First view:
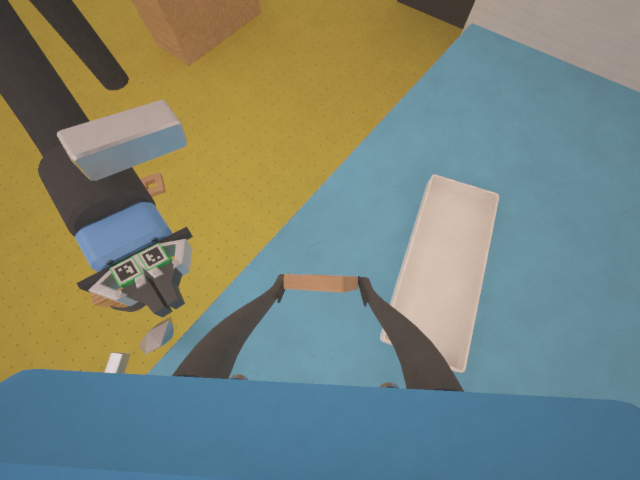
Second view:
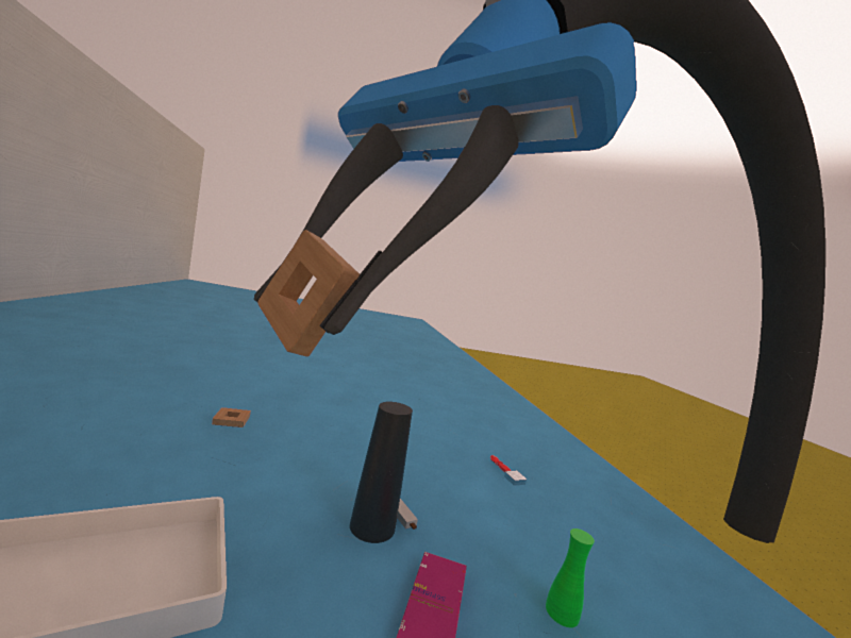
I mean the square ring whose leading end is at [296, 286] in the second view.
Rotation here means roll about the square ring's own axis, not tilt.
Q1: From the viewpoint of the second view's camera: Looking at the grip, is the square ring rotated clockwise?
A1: Yes
